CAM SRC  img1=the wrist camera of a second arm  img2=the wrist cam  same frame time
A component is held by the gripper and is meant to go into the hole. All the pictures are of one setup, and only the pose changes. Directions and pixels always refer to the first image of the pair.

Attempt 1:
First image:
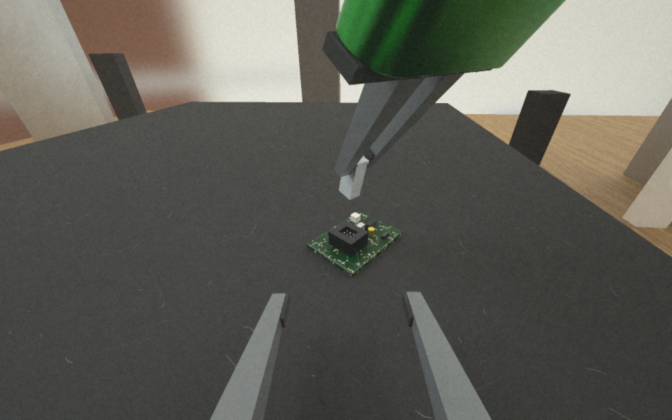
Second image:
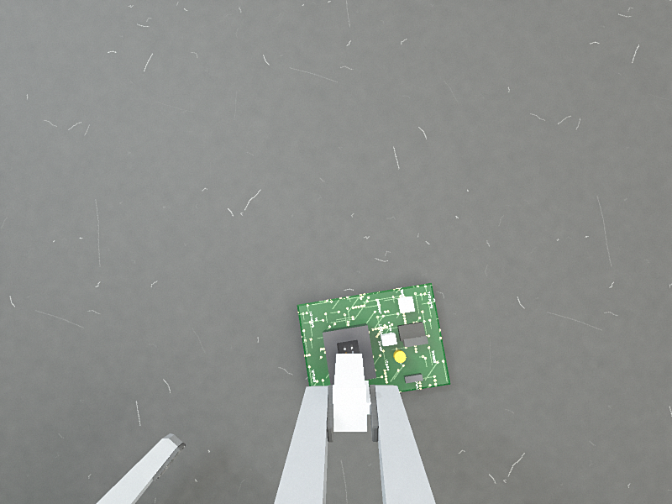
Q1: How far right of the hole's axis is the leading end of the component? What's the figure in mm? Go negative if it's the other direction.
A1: 0.1
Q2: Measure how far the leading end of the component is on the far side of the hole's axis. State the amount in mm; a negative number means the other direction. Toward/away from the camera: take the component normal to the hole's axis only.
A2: 0.1
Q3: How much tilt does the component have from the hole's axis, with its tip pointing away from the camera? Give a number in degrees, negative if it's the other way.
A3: 10
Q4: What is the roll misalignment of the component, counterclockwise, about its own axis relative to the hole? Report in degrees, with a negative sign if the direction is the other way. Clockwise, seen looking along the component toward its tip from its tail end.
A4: -8
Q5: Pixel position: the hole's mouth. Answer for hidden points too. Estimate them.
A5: (348, 231)
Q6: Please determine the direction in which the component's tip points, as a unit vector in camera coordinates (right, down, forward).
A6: [-0.13, 0.73, 0.67]

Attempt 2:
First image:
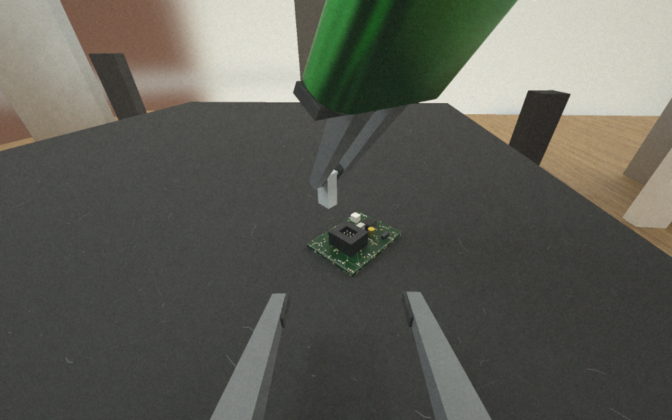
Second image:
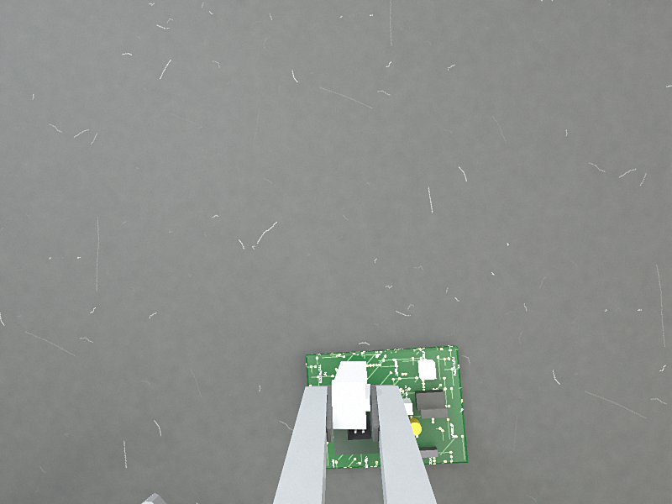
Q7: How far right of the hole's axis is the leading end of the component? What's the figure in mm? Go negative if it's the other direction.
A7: -14.8
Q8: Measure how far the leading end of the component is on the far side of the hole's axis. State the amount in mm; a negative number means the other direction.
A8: 13.9
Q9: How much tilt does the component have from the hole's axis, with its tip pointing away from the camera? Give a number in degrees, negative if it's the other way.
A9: 3
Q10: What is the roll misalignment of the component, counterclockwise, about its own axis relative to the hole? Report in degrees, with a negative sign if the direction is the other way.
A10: -3
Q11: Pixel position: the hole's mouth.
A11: (348, 231)
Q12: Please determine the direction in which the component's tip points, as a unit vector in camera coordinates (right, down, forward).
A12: [0.02, 0.81, 0.58]

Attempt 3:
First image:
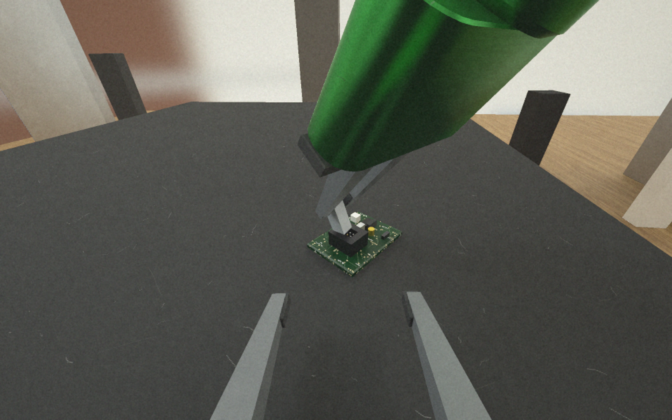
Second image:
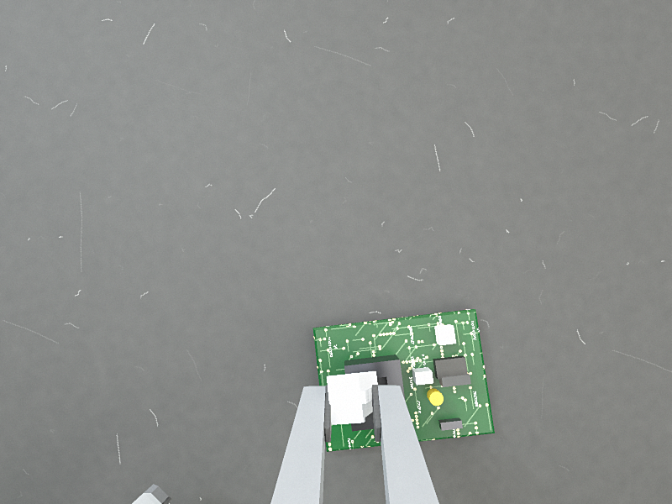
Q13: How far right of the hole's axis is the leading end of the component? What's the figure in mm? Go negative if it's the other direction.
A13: -4.3
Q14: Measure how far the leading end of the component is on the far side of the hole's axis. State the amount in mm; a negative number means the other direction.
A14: -0.5
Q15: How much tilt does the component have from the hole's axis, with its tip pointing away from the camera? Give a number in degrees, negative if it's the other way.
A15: 4
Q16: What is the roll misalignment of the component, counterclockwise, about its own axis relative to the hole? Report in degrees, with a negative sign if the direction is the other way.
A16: 1
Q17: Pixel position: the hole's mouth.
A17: (348, 231)
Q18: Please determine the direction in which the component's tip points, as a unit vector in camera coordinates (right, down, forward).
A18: [0.29, 0.78, 0.56]

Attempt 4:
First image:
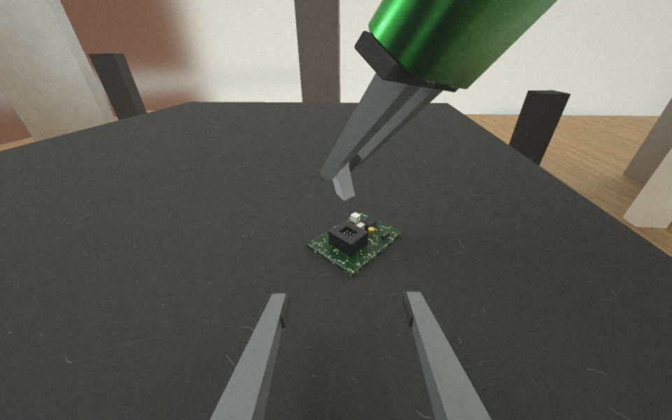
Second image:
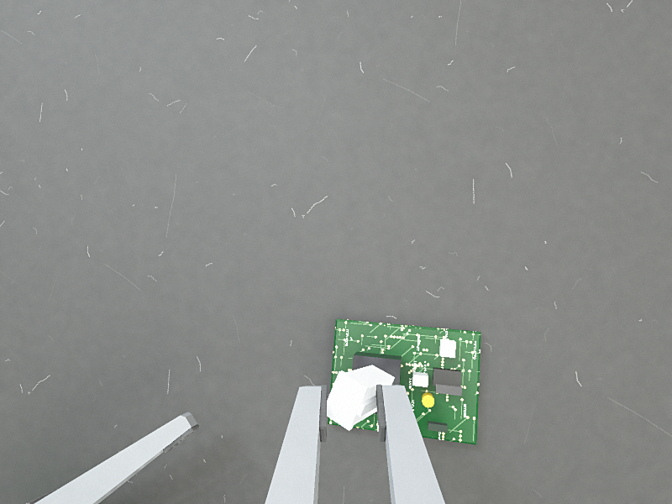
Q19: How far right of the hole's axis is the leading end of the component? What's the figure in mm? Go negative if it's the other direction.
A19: -2.3
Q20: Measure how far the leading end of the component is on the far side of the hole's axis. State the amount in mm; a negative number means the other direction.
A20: 5.5
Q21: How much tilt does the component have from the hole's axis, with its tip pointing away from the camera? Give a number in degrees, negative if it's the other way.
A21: 11
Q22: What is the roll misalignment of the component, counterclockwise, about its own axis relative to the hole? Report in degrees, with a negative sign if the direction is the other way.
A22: -19
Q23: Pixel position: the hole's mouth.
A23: (348, 231)
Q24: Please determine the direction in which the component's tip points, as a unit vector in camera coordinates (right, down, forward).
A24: [0.21, 0.72, 0.66]

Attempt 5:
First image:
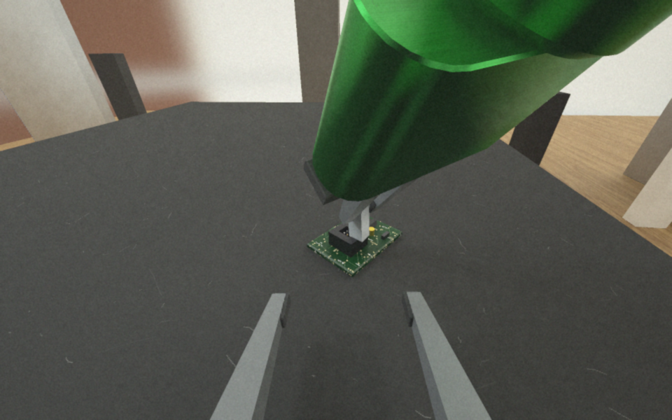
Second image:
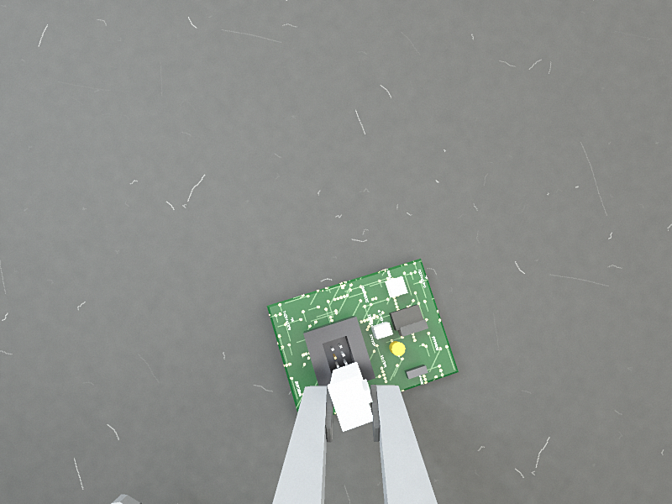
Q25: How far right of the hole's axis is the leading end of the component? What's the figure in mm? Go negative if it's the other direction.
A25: 7.8
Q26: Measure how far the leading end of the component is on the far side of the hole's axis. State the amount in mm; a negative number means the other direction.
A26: -5.0
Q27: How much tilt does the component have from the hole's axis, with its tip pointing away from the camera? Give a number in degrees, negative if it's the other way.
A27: 4
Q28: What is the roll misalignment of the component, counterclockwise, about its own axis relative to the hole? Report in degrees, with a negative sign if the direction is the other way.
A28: 2
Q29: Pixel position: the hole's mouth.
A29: (348, 231)
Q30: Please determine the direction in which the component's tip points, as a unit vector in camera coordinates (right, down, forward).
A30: [0.09, 0.81, 0.59]

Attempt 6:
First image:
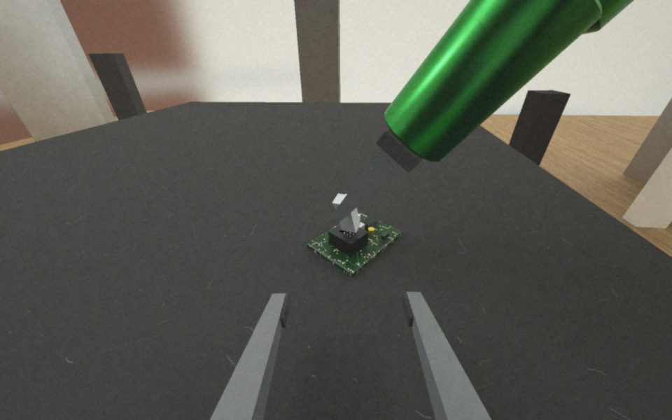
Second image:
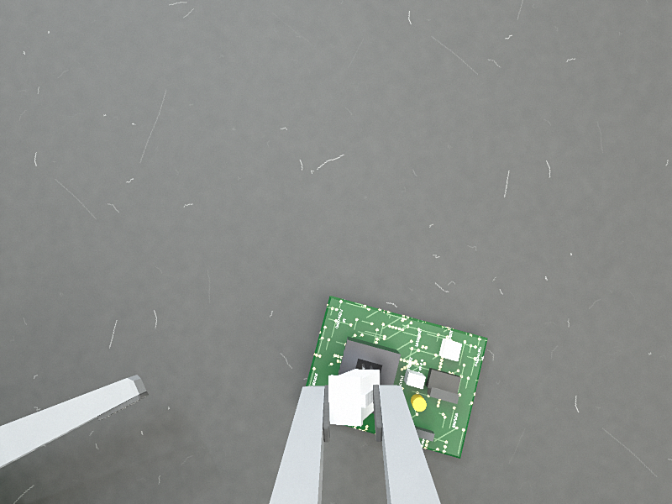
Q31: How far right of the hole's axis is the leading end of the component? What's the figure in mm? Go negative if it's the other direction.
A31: 1.9
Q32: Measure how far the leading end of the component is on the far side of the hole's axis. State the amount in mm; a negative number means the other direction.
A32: -0.6
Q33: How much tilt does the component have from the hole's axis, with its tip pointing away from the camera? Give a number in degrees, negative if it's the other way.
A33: 13
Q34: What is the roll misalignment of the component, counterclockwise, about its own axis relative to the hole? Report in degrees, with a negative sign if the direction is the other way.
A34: 16
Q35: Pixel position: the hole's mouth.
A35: (348, 231)
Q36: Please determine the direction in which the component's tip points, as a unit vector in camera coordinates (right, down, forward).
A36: [0.21, 0.70, 0.68]
